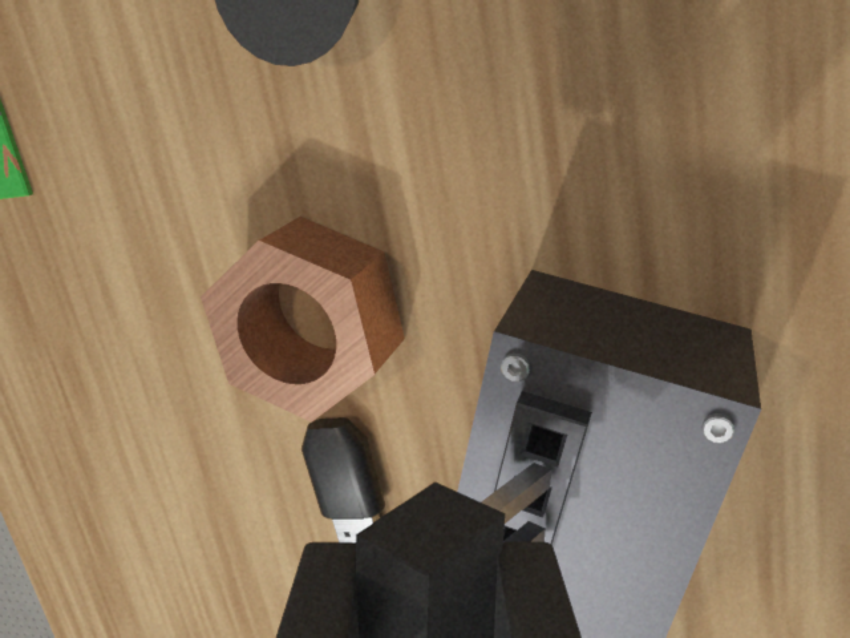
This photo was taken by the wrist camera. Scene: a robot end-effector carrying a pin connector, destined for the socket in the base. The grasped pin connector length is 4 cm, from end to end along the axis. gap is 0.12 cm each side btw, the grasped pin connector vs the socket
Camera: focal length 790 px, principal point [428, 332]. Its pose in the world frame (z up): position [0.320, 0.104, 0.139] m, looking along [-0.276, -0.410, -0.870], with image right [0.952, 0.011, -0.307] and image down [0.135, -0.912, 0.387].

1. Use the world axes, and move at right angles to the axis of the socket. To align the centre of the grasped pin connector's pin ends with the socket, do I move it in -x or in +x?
-x
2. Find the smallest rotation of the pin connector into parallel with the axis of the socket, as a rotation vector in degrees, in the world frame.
[3, 21, 0]
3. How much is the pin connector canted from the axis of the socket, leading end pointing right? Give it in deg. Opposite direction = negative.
21
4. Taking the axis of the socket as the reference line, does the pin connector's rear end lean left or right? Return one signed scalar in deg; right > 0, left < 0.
-21
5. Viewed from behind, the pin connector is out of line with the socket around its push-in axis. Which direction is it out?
Counterclockwise
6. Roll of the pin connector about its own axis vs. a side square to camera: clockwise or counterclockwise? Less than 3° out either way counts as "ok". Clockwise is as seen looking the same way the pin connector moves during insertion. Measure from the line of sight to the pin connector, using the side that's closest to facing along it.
counterclockwise
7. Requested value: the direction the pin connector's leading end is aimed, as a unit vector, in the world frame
[0.35, -0.05, -0.93]
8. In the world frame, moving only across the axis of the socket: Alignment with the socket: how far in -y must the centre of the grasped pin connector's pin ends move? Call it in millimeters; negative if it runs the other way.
-1.1
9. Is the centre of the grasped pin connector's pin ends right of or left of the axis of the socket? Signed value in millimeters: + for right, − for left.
3.3
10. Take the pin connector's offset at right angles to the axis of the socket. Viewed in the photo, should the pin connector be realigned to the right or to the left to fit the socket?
Left
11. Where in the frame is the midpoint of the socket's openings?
[529, 496]
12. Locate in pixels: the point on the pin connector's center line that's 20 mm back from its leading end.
[471, 589]
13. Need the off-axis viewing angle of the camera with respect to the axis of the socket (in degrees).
36°
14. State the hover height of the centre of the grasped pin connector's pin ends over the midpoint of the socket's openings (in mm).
8.8 mm
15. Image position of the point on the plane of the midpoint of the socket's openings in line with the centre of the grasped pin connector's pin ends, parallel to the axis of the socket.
[544, 504]
